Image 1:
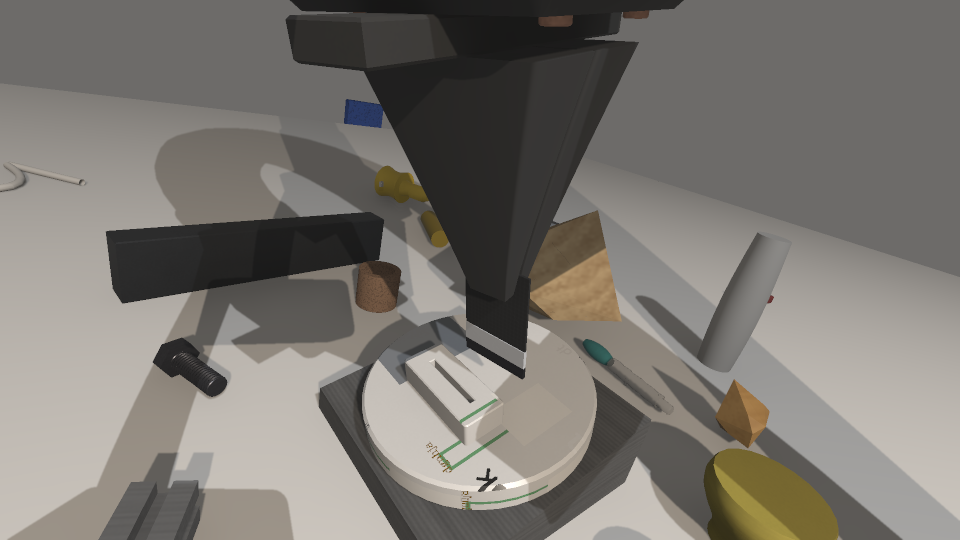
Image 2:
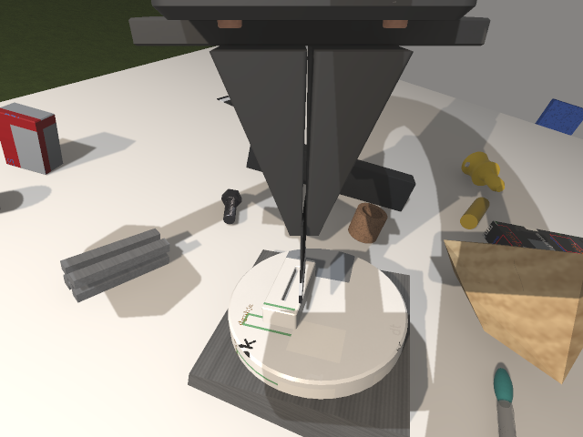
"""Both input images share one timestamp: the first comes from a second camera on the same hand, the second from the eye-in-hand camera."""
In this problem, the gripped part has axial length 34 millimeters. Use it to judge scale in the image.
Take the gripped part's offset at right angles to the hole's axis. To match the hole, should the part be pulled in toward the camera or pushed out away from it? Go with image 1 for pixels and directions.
Pushed out
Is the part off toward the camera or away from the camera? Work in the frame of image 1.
toward the camera
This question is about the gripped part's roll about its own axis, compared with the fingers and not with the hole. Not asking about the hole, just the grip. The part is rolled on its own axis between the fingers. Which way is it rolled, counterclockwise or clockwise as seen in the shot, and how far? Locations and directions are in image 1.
Clockwise, 6°
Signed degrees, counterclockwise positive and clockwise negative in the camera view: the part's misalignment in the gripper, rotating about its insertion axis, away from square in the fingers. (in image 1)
-6°
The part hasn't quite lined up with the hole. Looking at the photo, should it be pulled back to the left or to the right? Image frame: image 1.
It should be pulled back to the left.
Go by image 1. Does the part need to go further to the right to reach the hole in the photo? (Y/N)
N
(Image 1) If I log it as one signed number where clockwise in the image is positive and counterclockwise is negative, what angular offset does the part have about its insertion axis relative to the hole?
-11°
